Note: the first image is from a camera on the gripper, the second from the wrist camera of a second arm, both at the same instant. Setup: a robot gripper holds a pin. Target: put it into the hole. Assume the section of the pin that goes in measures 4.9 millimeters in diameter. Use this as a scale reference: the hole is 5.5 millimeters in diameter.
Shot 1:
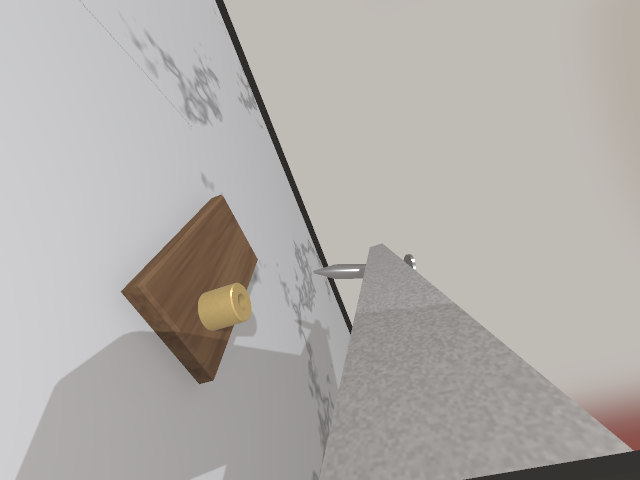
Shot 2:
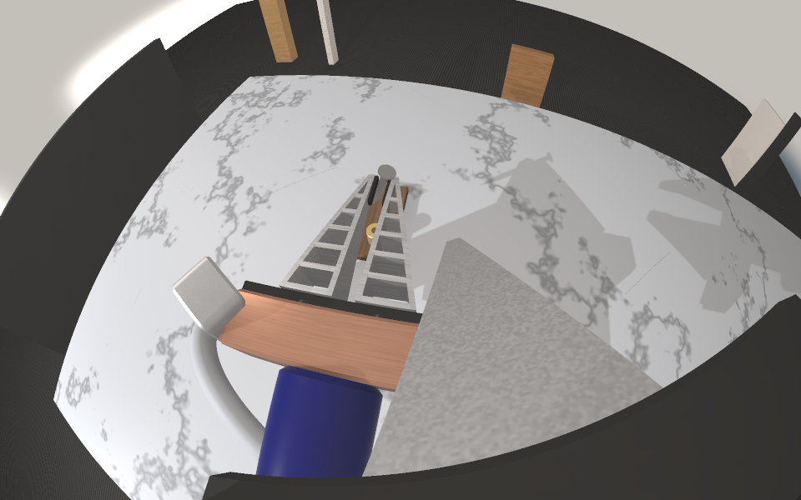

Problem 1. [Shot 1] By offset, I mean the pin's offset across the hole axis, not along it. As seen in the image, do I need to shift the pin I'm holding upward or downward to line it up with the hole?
downward
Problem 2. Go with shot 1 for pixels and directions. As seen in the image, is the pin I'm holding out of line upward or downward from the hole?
upward
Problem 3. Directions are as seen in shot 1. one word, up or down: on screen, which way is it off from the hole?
up
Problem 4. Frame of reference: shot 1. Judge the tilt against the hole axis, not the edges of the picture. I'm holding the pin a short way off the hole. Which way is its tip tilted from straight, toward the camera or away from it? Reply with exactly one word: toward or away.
toward
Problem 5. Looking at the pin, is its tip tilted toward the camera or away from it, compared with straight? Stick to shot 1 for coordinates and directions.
toward
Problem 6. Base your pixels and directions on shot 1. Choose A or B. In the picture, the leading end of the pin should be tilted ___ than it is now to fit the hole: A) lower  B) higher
A
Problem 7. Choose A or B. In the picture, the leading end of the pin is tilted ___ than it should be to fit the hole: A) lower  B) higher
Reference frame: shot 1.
B
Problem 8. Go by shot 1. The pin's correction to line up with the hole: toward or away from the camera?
Toward
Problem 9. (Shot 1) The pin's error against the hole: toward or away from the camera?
Away
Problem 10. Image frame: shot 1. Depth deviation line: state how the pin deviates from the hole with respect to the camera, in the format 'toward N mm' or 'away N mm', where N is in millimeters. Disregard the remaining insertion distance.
away 4.0 mm
